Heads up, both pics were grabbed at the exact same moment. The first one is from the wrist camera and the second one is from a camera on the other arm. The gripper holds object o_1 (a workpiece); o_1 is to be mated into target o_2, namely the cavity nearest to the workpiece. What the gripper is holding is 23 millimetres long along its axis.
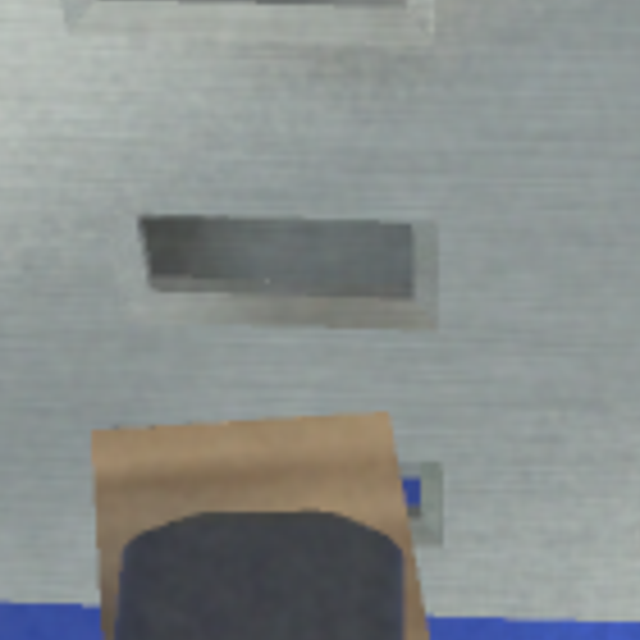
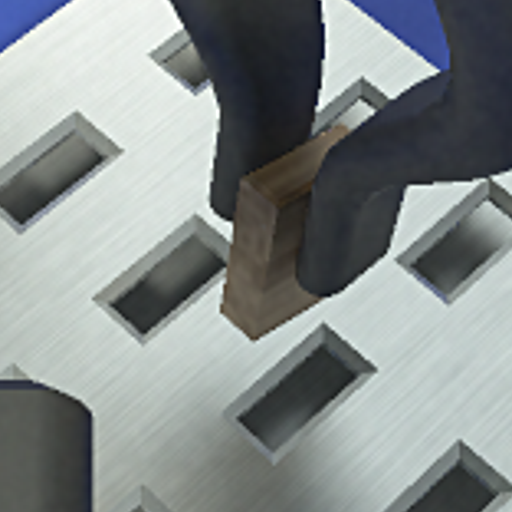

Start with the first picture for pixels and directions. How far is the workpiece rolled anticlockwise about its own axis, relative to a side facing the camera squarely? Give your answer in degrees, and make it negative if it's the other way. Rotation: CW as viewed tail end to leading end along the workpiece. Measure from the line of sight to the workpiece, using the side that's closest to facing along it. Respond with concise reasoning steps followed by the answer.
Across its leading end, its midline runs from (105,459) to (372,442)
Square to the camera, that would run from (106,466) to (373,435)
So it's rolled about 4° clockwise
Answer: -4

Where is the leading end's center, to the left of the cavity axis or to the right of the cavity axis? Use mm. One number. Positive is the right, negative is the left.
-0.7

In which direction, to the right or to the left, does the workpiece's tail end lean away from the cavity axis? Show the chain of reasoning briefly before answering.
Leading end at (240,450)
10 mm back along its center line: (257,595)
If it were straight, that would be at (220,609)
The difference has a component of 34.9 px to the right
At about 19.94 px/mm, that's 34.9 / 19.94 = 1.8 mm
Its tail end leans asin(1.8 / 10) = 10° that way, so its leading end points to the left
Answer: right

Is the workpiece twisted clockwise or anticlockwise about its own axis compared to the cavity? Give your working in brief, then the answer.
Across its leading end, its midline runs from (105,459) to (372,442)
Matched to the cavity, that would run from (106,466) to (372,435)
So it's rolled about 5° clockwise
Answer: clockwise

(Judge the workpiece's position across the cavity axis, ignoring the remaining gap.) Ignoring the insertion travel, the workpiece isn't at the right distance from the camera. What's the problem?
It's too close to the camera.

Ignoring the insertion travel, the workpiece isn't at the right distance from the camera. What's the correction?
Move it farther from the camera.

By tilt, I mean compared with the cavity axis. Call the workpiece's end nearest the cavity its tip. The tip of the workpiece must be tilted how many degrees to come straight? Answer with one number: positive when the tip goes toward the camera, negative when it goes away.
+8°

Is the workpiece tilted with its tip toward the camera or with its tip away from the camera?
It's tilted 8° with its tip away from the camera.

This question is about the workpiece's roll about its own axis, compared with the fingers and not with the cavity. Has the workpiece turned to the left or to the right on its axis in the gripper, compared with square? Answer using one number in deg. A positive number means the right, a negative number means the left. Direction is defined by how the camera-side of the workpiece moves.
5
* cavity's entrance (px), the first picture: (276,273)
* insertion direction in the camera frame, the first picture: [0.03, -0.80, 0.59]
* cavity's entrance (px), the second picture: (299,392)
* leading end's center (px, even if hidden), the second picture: (283,302)
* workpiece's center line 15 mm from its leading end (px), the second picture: (300,212)
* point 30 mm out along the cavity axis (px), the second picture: (321,265)
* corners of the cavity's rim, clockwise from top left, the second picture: (236,414), (323,336), (362,369), (274,449)
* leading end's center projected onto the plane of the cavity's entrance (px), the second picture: (273,369)
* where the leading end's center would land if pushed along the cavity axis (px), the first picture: (269,221)
